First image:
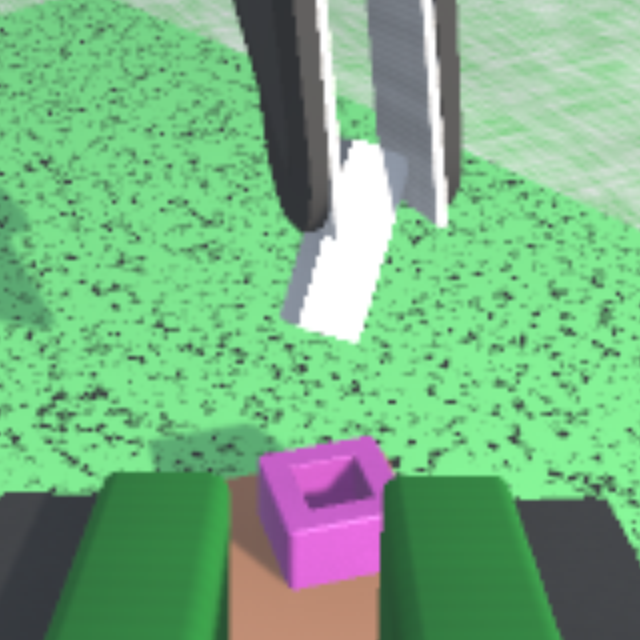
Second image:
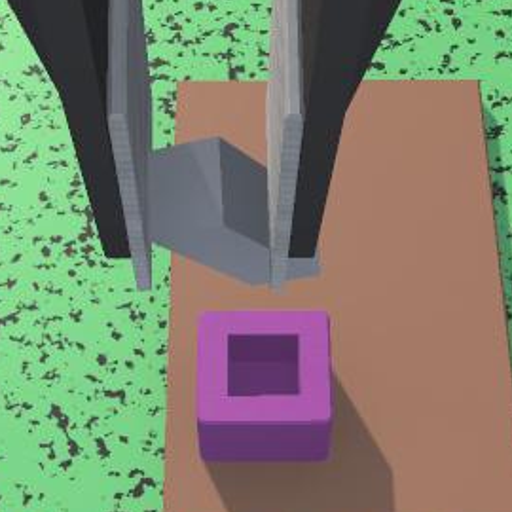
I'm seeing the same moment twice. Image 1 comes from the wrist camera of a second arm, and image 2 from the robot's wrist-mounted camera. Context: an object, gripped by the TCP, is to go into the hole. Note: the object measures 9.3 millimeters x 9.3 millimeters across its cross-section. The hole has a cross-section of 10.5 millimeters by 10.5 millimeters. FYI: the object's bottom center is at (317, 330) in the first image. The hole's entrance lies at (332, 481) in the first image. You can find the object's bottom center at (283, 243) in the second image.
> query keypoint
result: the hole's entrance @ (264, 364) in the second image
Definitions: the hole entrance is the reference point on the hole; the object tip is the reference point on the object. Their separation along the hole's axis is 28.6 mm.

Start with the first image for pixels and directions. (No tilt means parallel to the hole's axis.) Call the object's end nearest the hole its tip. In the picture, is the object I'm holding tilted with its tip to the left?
Yes

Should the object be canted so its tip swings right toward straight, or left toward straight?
Right

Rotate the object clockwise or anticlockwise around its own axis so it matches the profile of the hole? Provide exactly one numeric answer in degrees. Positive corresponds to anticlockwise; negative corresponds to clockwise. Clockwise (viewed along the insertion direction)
2

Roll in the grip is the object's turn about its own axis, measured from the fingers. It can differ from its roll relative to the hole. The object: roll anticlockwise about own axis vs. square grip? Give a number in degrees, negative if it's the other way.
3

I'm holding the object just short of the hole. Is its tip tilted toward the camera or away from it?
Toward the camera.

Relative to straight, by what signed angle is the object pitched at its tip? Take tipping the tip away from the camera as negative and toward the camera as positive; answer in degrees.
+31°

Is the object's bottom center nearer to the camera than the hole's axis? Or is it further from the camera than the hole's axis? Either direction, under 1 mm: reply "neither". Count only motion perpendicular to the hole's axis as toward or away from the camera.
neither

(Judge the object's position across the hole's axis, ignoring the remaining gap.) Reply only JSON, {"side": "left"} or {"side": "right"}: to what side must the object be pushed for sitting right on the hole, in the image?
{"side": "right"}
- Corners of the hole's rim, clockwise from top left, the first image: (291, 467), (354, 455), (375, 496), (309, 509)
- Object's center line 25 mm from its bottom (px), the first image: (367, 163)
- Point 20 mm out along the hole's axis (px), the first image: (333, 377)
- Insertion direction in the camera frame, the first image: [0.01, 0.85, 0.53]
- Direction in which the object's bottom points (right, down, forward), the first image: [-0.28, 0.96, 0.02]
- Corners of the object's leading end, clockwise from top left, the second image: (248, 213), (316, 200), (320, 275), (252, 285)
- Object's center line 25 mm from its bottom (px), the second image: (191, 194)
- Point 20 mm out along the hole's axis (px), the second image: (264, 282)
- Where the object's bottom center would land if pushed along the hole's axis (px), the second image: (280, 367)
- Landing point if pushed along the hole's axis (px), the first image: (317, 482)

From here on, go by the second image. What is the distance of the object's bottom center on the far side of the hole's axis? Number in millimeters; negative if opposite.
0
